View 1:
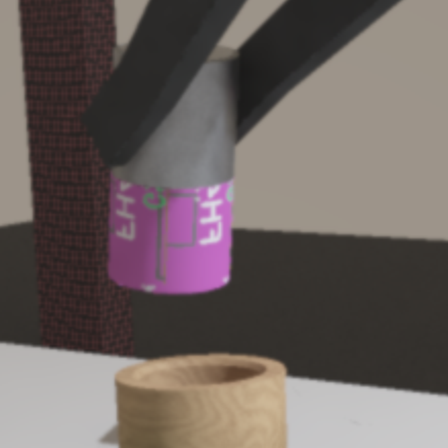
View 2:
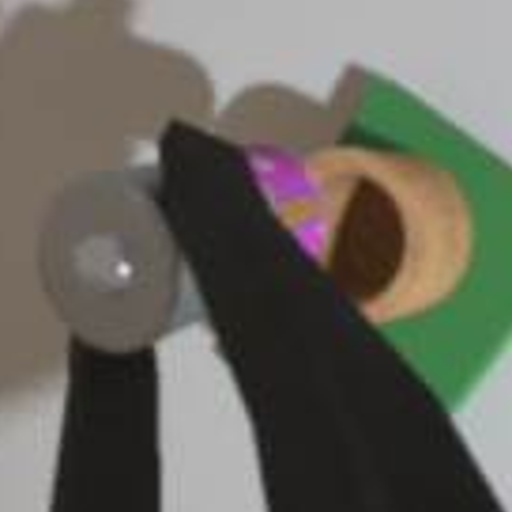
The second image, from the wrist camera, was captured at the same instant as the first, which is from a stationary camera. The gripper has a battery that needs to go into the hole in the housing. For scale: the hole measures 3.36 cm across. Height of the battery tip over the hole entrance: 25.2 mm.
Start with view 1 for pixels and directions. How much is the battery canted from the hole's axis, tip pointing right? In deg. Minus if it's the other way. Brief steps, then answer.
Tip at [168, 276]
30 mm back along its center line: [172, 167]
If it were straight, that would be at [163, 165]
The difference has a component of 9.4 px right
At about 3.73 px/mm, that's 9.4 / 3.73 = 2.5 mm
Its back end leans asin(2.5 / 30) = 5° that way, so its tip points left
Answer: -5

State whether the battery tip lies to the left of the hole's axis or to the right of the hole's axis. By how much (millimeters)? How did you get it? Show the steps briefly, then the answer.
Tip at [168, 276], hole at [199, 371]
Gap along the axis ≈ 25.2 mm
Pushed straight in, it lands at [173, 367]
Its miss has a component of 25.9 px left
Scale that way ≈ 3.64 px/mm
Offset = 25.9 / 3.64 = 7.1 mm
Answer: Left, 7.1 mm

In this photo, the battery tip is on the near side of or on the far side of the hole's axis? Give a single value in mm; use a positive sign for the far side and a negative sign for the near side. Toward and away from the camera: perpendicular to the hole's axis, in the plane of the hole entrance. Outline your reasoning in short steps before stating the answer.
View 1: tip at [168, 276], hole at [199, 371]
View 2: tip at [261, 213], hole at [342, 238]
Let g be the gap along the axis, d the offset away from view 1's camera, and s the offset to the right in view 1
s ≈ -7.1 mm
In view 1 it looks 26.3 mm out along the axis: 0.98 g + 0.2 d = 26.3
In view 2 it looks -7.7 mm across the axis (down is positive): -1.0 d - 0.03 s = -7.7
Solving: g = 25.2 mm, d = 7.9 mm
Answer: 7.9

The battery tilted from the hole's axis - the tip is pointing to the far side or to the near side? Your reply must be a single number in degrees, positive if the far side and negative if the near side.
8
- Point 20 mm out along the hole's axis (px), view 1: [196, 298]
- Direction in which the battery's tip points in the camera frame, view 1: [-0.04, 0.92, 0.38]
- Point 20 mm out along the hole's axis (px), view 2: [302, 242]
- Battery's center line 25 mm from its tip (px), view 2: [207, 231]
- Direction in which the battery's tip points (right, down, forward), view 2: [0.57, -0.11, 0.81]
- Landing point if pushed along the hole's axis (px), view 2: [314, 211]

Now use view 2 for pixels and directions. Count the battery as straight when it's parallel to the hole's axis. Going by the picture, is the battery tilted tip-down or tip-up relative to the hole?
tip-up

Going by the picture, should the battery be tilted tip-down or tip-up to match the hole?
tip-down

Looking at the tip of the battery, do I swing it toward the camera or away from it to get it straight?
Toward
